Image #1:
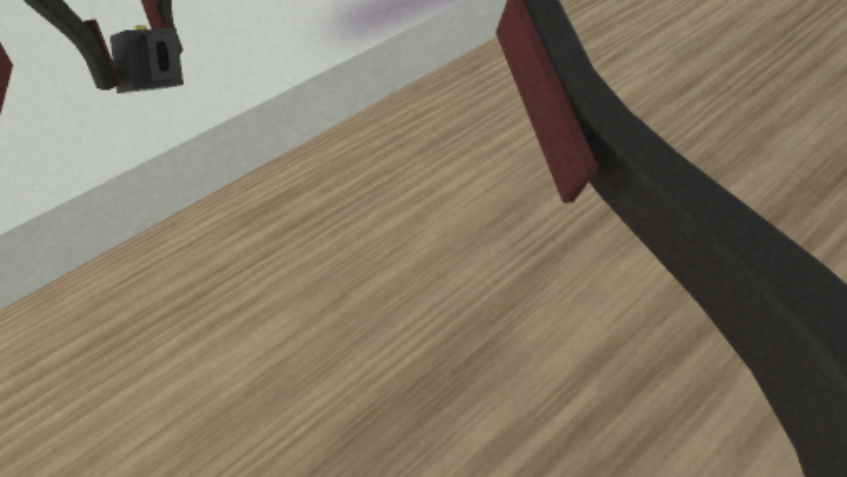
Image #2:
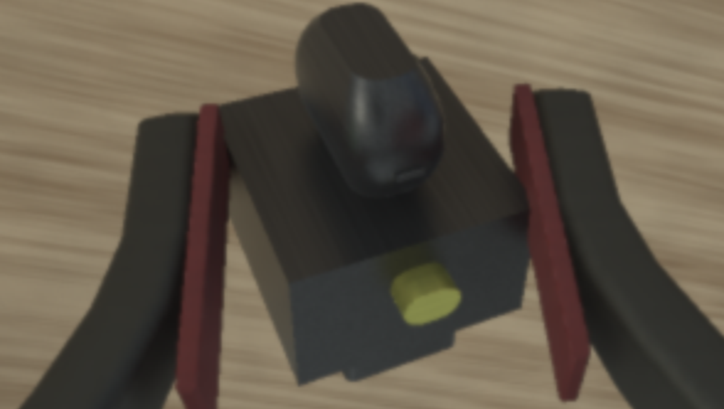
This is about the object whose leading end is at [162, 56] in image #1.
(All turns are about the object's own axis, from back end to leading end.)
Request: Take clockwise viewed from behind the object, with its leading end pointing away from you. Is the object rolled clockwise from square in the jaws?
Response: No

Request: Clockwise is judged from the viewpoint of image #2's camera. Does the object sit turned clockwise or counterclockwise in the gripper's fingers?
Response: Counterclockwise

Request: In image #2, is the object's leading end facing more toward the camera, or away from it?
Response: Away
